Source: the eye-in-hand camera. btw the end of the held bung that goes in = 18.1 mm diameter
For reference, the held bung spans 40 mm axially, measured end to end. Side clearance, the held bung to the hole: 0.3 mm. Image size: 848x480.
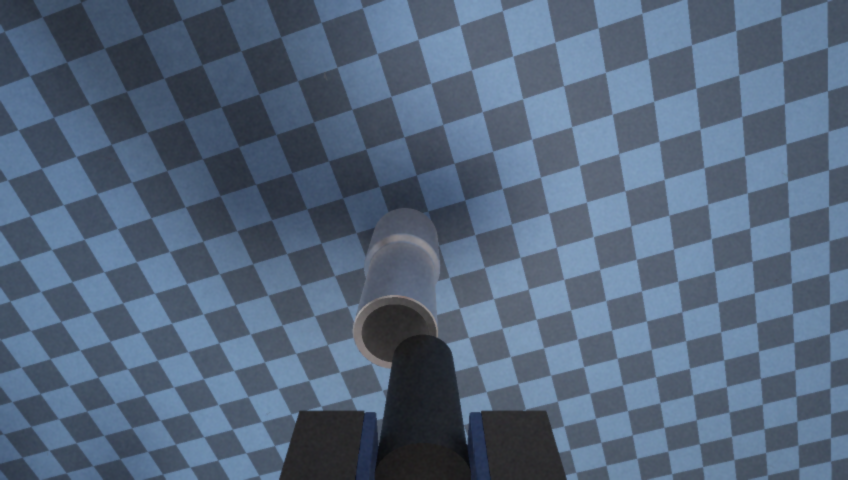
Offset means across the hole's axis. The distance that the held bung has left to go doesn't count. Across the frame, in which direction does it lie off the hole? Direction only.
right
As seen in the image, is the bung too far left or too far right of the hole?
Too far right
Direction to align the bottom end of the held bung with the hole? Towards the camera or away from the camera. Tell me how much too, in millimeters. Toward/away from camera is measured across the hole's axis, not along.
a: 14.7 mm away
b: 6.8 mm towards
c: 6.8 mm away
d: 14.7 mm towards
b
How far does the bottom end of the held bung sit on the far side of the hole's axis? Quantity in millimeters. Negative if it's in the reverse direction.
6.8
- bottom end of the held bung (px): (422, 360)
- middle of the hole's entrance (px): (395, 334)
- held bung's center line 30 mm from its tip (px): (422, 443)
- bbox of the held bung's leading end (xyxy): [392, 334, 453, 386]
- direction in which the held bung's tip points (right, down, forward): [0.00, -0.34, 0.94]
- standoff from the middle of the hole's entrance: 2.1 mm
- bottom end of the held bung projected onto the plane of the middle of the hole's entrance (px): (422, 356)
